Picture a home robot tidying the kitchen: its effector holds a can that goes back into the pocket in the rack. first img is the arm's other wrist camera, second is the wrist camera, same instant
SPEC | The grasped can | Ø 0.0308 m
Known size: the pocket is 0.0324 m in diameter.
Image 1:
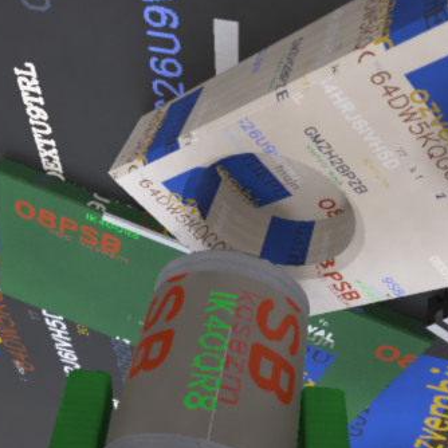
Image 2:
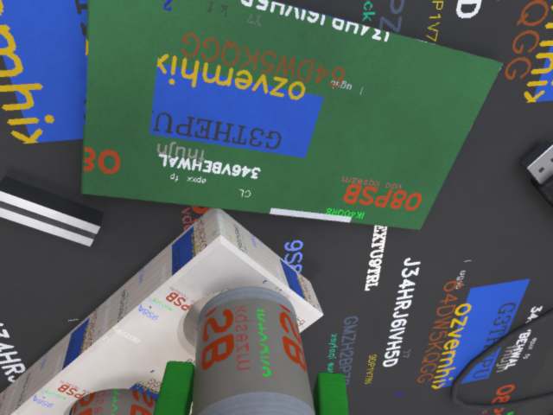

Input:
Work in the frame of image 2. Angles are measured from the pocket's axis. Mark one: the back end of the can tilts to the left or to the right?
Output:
left
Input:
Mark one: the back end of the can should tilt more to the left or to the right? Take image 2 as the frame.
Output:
right
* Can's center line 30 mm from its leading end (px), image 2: (252, 407)
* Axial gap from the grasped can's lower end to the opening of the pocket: 8.8 mm
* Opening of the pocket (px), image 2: (230, 327)
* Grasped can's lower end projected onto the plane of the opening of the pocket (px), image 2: (243, 297)
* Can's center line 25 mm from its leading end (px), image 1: (208, 413)
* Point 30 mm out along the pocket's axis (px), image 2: (242, 406)
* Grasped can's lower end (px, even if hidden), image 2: (247, 317)
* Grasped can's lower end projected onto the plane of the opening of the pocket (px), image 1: (245, 257)
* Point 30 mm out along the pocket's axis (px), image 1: (227, 359)
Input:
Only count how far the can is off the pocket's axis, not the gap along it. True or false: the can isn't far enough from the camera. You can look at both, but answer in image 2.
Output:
True
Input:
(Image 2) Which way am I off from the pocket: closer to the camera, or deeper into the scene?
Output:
Closer to the camera.
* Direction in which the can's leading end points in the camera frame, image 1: [0.18, -0.64, 0.75]
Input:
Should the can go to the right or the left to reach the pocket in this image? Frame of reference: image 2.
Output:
The left
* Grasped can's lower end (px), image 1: (233, 292)
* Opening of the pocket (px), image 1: (270, 221)
